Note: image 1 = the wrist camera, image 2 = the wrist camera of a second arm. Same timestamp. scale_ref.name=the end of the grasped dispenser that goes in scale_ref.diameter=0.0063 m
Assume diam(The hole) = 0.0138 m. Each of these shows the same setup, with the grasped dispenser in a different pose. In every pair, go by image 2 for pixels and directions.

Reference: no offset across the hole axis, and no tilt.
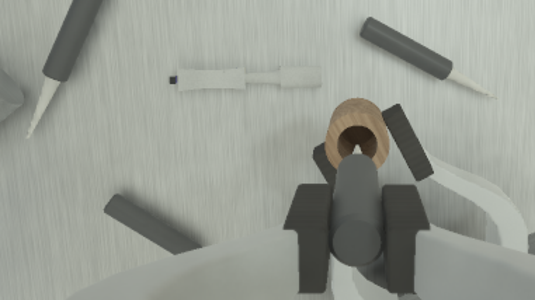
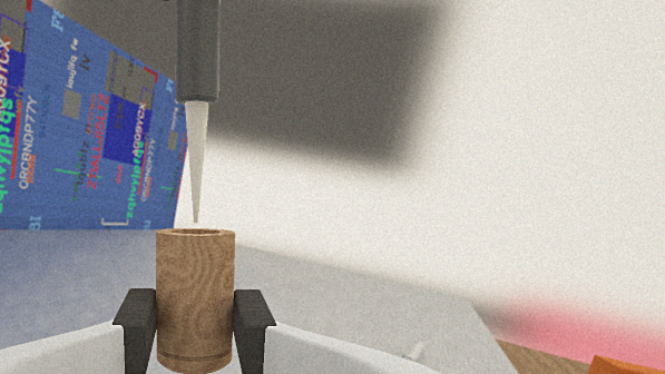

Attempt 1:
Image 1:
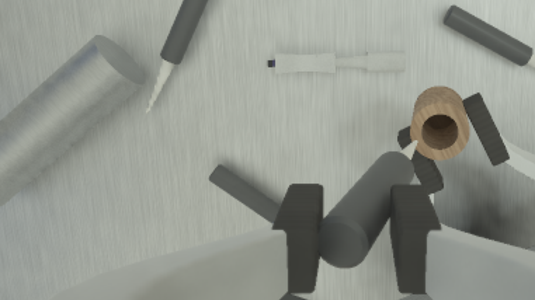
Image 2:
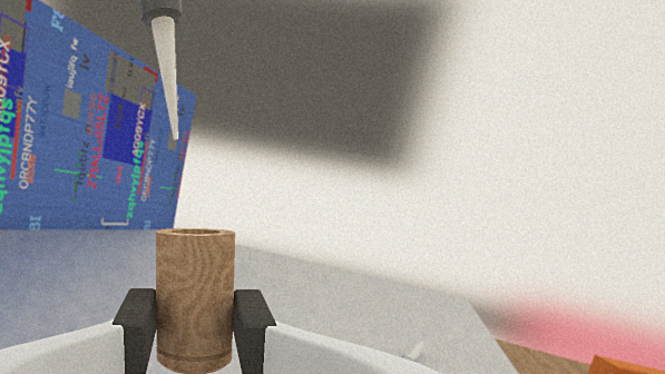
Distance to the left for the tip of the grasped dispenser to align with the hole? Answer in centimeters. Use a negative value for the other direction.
-0.6

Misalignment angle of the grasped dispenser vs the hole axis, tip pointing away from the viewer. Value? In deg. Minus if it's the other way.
-5
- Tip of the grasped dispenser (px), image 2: (175, 138)
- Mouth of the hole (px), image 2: (195, 231)
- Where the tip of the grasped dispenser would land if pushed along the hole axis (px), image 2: (175, 229)

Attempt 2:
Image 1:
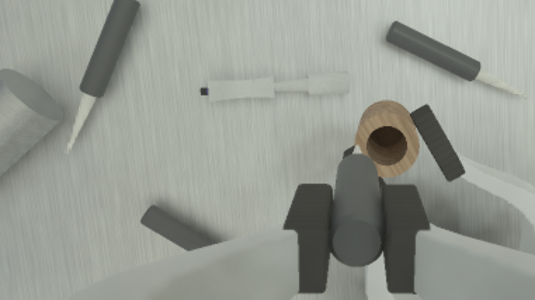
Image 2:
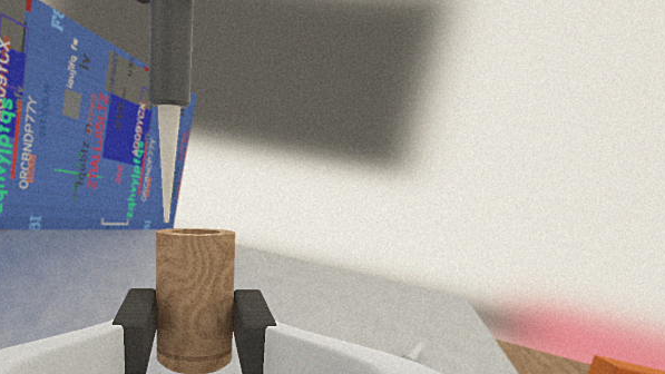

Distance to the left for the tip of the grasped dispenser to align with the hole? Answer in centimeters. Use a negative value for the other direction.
-0.8

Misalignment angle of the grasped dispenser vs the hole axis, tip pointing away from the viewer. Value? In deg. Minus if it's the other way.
2
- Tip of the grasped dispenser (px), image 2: (166, 222)
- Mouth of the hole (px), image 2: (195, 231)
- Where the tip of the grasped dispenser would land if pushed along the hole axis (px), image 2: (166, 229)
